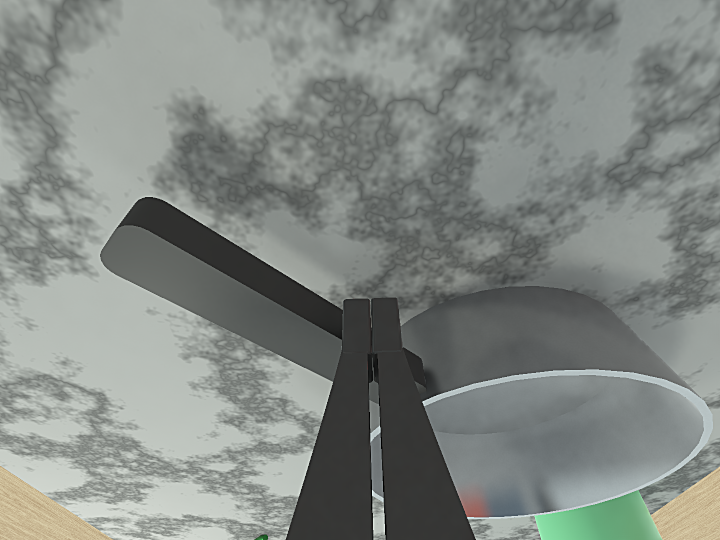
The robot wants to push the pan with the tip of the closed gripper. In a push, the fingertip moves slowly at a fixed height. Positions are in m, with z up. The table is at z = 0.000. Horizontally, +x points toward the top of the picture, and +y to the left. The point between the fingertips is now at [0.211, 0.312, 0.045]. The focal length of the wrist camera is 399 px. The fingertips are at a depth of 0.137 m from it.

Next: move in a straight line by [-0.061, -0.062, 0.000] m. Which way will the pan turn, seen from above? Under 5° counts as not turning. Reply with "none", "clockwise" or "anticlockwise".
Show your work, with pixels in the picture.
The push goes from [370, 313] to [506, 404].
In the picture, it goes mostly right.
The center of mass is at [493, 397]. Projected to the push's height, it's at [507, 443].
The push's line passes above the center of mass.
Pushing right, above the center of mass, turns it clockwise.
Answer: clockwise

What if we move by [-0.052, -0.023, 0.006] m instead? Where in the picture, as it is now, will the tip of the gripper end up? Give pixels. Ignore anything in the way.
[422, 406]

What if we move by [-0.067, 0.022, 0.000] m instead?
[318, 412]

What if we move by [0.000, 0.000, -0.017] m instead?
[369, 278]

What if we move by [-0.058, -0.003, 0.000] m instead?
[375, 401]

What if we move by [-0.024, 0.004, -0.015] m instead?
[357, 325]

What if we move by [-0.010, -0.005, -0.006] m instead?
[383, 319]

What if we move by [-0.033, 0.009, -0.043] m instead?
[348, 293]

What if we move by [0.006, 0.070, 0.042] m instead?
[99, 424]
